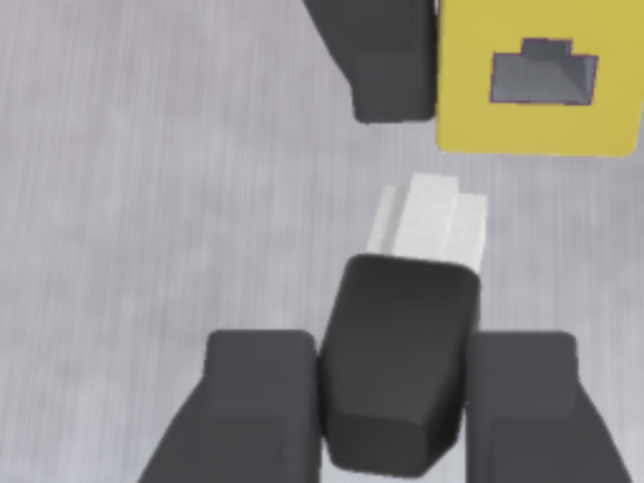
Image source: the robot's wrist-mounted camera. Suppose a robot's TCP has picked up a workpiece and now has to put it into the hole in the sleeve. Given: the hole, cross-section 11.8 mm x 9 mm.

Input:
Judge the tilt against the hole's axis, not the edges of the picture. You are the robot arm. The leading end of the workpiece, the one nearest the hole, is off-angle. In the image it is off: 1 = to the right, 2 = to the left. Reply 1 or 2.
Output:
1
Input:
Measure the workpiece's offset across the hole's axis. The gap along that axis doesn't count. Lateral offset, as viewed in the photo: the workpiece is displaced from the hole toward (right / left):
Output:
Left
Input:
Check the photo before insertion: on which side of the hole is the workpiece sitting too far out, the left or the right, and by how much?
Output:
The left, 12.9 mm
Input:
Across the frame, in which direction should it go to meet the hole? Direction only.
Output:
right
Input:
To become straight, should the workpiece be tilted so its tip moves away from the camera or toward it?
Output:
It should be tilted so its tip moves toward the camera.
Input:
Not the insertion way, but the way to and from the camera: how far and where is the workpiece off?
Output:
2.3 mm too far from the camera
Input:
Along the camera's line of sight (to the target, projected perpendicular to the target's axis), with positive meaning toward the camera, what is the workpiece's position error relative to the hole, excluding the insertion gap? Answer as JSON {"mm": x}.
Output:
{"mm": -2.3}
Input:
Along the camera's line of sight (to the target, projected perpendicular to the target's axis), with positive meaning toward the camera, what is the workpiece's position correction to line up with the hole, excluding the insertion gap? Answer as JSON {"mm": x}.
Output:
{"mm": 2.3}
